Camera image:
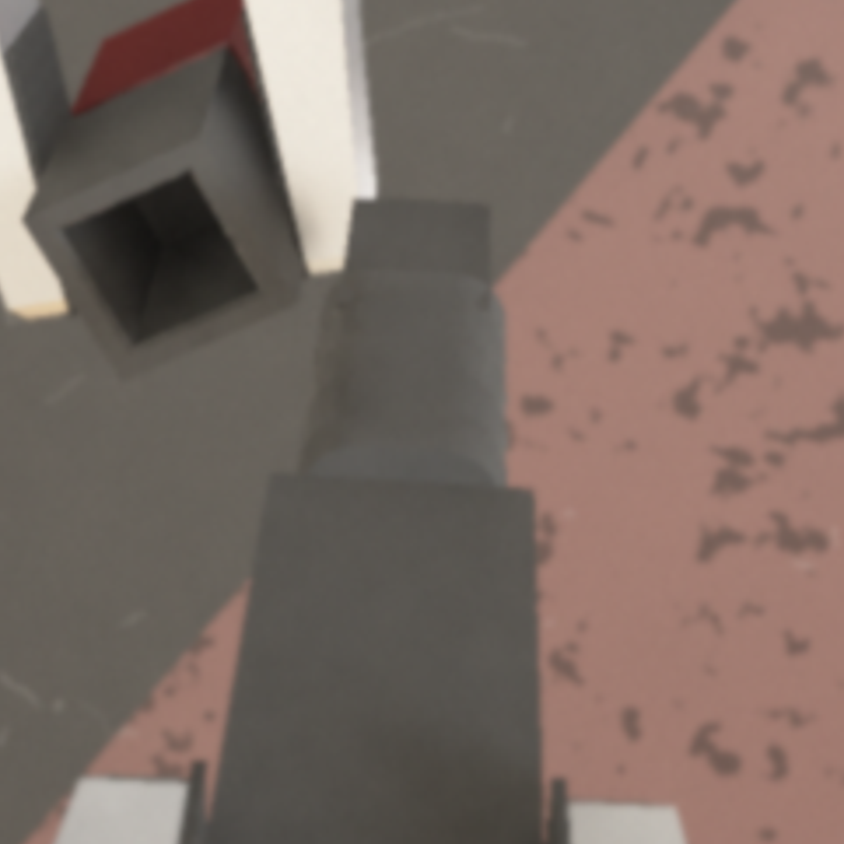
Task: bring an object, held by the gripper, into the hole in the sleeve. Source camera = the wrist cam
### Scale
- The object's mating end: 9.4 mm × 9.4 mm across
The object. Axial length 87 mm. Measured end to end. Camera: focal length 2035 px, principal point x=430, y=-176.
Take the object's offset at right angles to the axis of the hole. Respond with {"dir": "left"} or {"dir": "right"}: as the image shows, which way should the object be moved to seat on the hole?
{"dir": "left"}
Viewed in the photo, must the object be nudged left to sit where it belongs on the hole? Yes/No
Yes
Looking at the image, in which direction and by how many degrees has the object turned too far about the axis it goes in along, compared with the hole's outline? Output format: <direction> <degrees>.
clockwise 29.8
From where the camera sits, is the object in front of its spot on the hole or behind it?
in front
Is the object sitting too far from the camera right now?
No
